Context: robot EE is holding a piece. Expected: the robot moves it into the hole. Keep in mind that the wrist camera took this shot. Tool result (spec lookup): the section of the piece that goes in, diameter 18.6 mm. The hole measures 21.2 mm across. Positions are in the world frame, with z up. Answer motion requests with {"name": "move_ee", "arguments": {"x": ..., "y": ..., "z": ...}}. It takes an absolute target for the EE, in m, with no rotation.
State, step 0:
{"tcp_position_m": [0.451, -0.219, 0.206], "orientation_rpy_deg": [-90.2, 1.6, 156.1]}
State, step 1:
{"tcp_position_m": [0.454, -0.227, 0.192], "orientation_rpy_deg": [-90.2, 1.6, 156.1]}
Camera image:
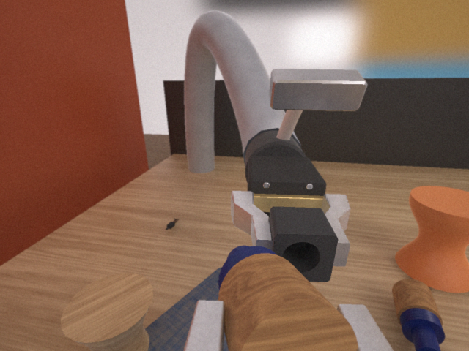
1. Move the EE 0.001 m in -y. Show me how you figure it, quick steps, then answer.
Now at [0.454, -0.227, 0.192]
Move by [0.000, -0.001, 0.000]
x: 0.454 + 0.000 = 0.454
y: -0.227 - 0.001 = -0.228
z: 0.192 + 0.000 = 0.192
Final answer: {"name": "move_ee", "arguments": {"x": 0.454, "y": -0.228, "z": 0.192}}
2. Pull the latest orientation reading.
[-90.2, 1.6, 156.1]
